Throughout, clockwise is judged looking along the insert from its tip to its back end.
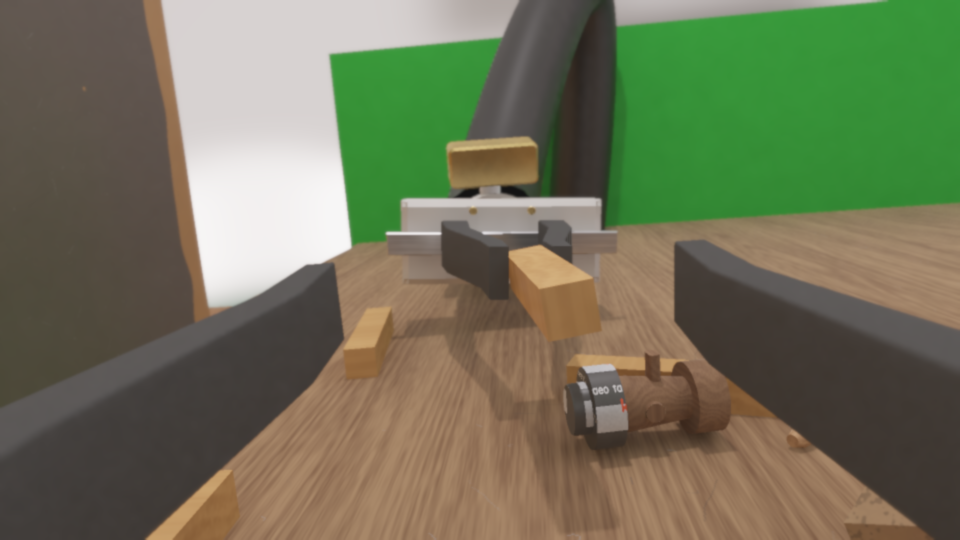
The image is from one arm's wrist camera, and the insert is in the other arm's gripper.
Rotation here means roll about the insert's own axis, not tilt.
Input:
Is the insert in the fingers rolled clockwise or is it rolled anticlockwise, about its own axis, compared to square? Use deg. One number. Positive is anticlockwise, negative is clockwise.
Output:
10
